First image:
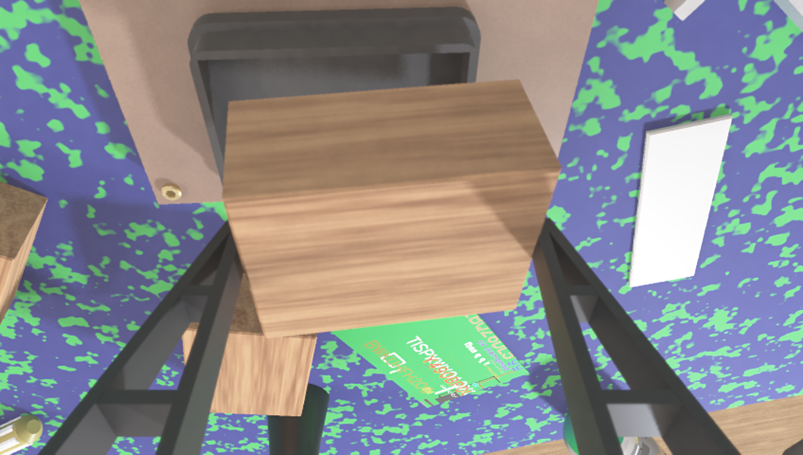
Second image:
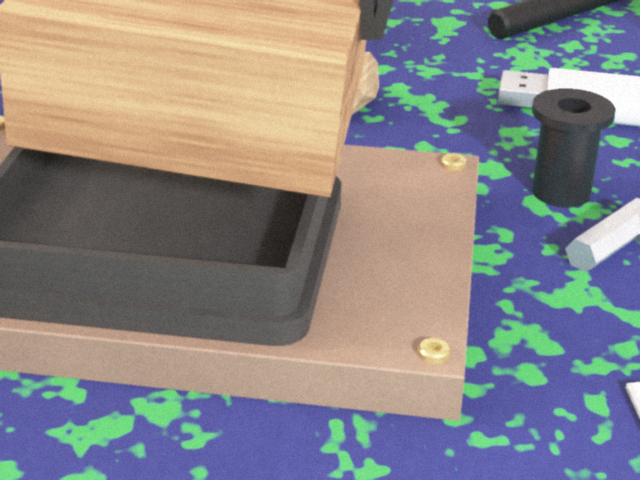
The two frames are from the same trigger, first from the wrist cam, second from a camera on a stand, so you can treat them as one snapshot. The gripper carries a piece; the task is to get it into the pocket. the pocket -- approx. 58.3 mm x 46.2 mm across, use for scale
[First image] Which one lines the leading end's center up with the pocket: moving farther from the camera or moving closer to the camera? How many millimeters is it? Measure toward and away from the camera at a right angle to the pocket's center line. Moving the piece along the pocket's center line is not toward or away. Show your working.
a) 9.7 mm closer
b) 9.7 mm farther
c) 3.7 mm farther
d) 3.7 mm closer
The first image: leading end at [377, 170], pocket at [341, 143]
The second image: leading end at [197, 108], pocket at [153, 186]
Let g be the gap along the axis, d the offset away from the first image's camera, and s the offset to the right in the first image
s ≈ 8.2 mm
In the first image it looks 5.8 mm out along the axis: 0.6 g + 0.8 d - 0.04 s = 5.8
In the second image it looks 13.7 mm out along the axis: 0.87 g - 0.47 d - 0.15 s = 13.7
Solving: g = 15.2 mm, d = -3.7 mm
Answer: c

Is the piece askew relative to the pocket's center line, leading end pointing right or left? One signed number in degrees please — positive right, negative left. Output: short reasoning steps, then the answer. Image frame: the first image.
Leading end at [377, 170]
20 mm back along its center line: [390, 241]
If it were straight, that would be at [382, 236]
The difference has a component of 8.5 px right
At about 5.09 px/mm, that's 8.5 / 5.09 = 1.7 mm
Its rear end leans asin(1.7 / 20) = 5° that way, so its leading end points left
Answer: -5

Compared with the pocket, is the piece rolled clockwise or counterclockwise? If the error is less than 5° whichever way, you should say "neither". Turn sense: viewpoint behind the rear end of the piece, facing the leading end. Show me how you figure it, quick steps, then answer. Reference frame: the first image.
Across its leading end, its midline runs from [252, 182] to [498, 159]
Matched to the pocket, that would run from [252, 182] to [498, 159]
So it's rolled about 0°
Answer: neither

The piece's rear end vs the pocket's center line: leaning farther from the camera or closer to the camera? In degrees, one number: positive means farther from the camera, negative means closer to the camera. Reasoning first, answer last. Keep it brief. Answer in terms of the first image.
Leading end at [377, 170]
20 mm back along its center line: [390, 241]
If it were straight, that would be at [382, 236]
The difference has a component of 5.4 px farther from the camera
At about 3.53 px/mm, that's 5.4 / 3.53 = 1.5 mm
Its rear end leans asin(1.5 / 20) = 4° that way, so its leading end points closer to the camera
Answer: +4

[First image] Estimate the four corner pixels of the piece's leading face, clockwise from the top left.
[232, 101], [515, 80], [485, 222], [267, 244]

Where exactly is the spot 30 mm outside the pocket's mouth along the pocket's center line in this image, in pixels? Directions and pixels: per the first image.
[341, 231]

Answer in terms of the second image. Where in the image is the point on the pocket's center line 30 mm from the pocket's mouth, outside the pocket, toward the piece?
[143, 36]

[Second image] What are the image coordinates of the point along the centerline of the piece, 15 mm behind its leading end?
[199, 34]

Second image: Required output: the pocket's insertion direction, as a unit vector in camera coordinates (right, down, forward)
[-0.02, 0.84, 0.54]

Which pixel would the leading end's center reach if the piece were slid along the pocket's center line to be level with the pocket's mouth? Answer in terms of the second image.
[200, 180]

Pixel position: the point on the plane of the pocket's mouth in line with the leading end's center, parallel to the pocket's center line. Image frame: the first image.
[375, 130]

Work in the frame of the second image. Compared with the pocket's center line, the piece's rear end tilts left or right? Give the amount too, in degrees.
3° right

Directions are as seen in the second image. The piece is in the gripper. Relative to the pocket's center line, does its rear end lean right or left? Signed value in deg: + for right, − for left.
+3
